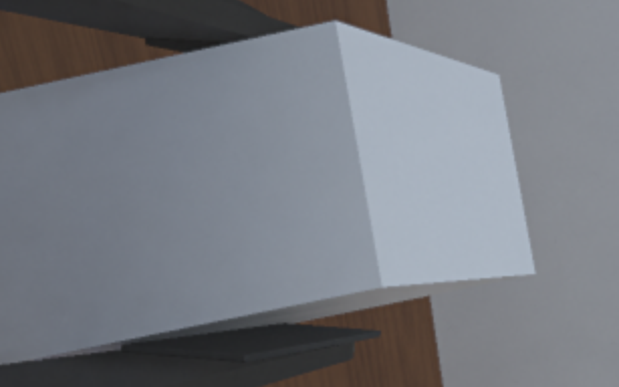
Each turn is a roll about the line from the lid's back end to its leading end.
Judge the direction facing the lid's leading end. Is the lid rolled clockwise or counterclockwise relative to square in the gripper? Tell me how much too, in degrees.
Clockwise, 16 degrees
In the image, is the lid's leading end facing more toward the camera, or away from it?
Away
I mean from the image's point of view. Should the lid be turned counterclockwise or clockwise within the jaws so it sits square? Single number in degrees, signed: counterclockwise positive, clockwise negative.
-16
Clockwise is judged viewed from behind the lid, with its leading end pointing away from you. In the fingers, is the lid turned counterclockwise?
Yes
